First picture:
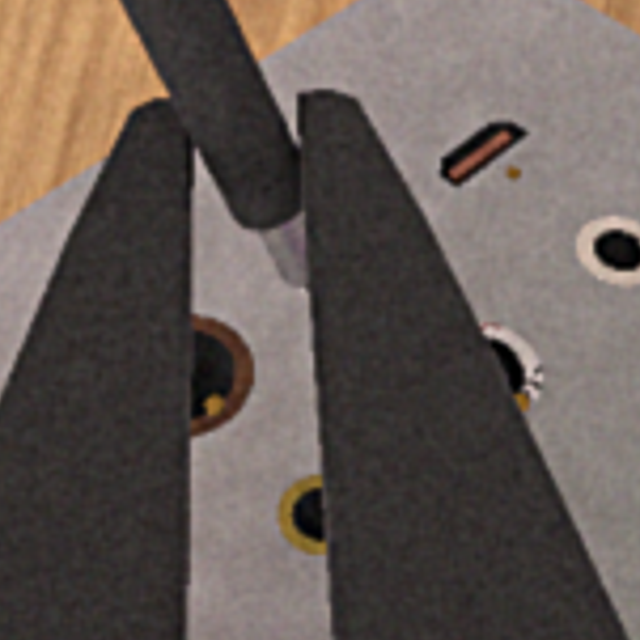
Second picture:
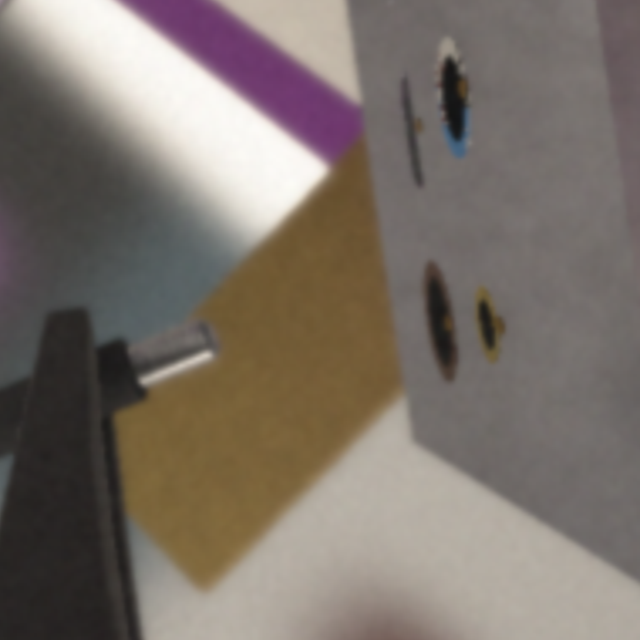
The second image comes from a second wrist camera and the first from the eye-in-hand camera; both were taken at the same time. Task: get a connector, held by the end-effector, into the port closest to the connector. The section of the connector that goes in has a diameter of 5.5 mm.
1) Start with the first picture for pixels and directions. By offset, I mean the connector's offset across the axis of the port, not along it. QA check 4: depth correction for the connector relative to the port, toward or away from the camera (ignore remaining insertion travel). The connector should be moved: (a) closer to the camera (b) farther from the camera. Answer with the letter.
a
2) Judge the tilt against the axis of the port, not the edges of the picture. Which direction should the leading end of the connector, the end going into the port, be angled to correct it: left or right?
left
